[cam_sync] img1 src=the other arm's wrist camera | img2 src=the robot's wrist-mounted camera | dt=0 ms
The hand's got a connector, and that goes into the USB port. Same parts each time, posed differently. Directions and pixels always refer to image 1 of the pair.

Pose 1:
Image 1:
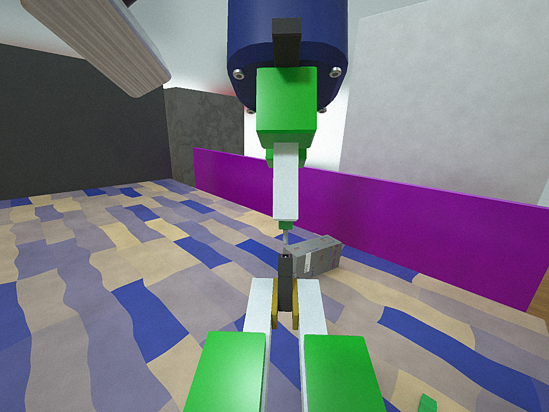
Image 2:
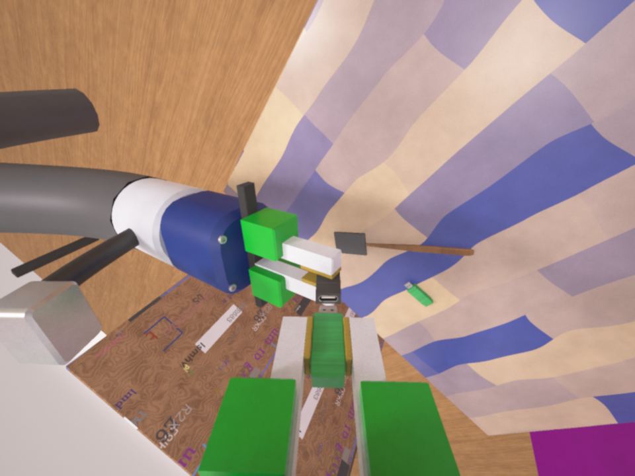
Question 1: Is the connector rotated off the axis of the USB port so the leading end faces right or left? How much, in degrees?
0 degrees
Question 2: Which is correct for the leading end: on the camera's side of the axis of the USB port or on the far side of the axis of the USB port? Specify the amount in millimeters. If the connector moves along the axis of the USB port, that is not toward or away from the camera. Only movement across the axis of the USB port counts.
0 mm
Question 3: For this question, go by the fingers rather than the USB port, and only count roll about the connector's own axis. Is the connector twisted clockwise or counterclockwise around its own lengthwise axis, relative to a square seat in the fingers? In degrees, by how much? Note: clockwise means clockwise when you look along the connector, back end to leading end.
0 degrees
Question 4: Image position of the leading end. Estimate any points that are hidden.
[285, 243]
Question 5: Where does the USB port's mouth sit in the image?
[285, 255]
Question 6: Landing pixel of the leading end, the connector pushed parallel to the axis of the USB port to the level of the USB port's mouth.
[285, 255]

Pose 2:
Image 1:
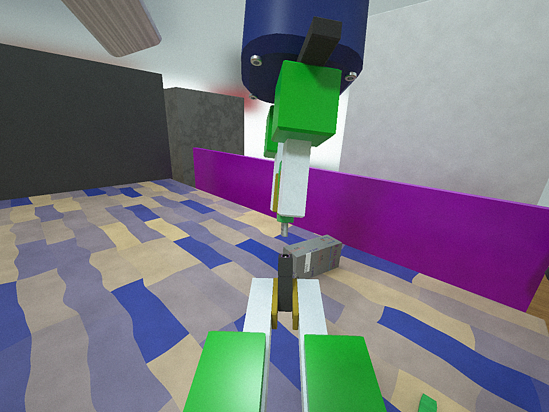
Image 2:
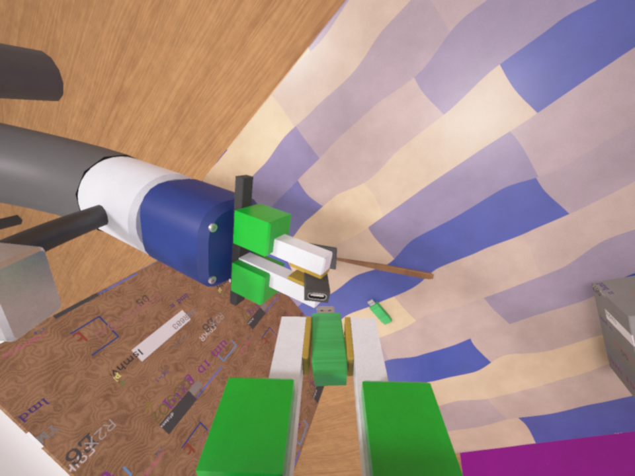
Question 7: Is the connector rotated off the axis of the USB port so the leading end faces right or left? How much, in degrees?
left, 1 degree
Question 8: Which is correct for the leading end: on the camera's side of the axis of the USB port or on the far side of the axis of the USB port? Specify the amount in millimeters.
far side, 3 mm
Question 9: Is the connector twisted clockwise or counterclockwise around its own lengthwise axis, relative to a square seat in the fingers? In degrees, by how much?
0 degrees
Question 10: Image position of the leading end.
[284, 236]
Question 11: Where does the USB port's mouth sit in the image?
[285, 255]
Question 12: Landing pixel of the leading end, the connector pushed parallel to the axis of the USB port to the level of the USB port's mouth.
[284, 254]

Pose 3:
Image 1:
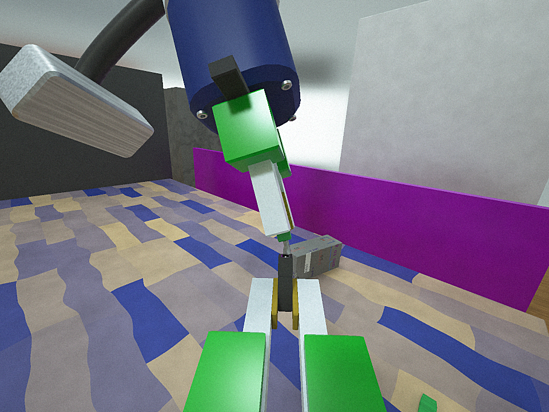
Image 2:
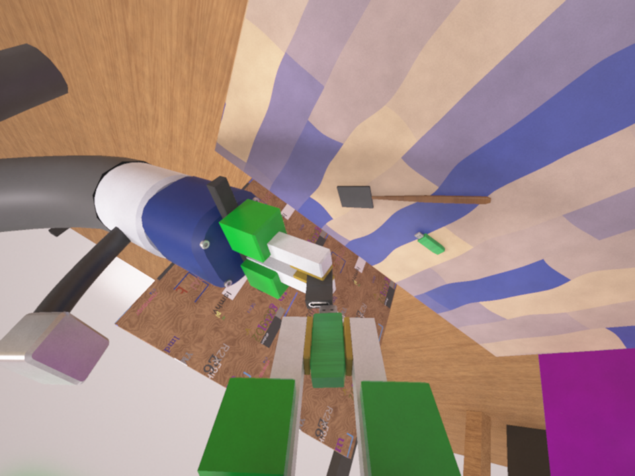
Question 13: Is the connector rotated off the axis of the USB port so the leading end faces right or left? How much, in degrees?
right, 15 degrees
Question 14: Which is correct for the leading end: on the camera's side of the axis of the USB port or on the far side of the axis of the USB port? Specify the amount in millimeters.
far side, 4 mm
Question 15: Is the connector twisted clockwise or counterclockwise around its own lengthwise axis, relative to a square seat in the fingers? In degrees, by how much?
counterclockwise, 5 degrees
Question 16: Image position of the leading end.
[289, 253]
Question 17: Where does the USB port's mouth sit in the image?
[285, 255]
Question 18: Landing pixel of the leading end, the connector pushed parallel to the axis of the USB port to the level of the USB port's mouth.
[289, 254]

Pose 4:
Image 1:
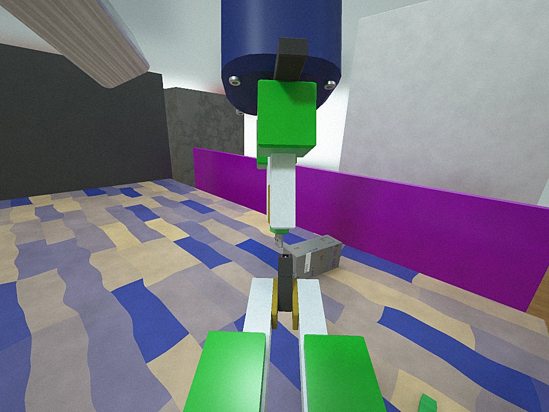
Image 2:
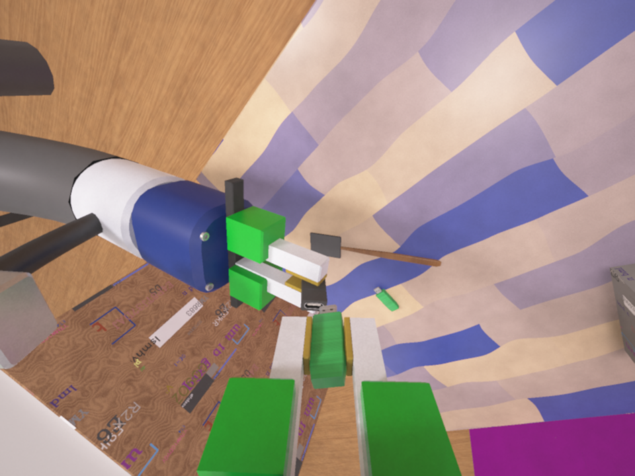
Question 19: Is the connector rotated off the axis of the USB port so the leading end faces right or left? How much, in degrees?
0 degrees
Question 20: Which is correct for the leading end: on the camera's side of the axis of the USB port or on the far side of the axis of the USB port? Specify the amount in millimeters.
far side, 6 mm
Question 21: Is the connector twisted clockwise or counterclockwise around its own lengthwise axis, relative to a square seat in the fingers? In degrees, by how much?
counterclockwise, 11 degrees
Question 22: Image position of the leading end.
[278, 246]
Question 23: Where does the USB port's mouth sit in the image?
[285, 255]
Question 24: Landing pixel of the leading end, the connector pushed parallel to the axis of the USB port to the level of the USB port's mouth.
[278, 253]
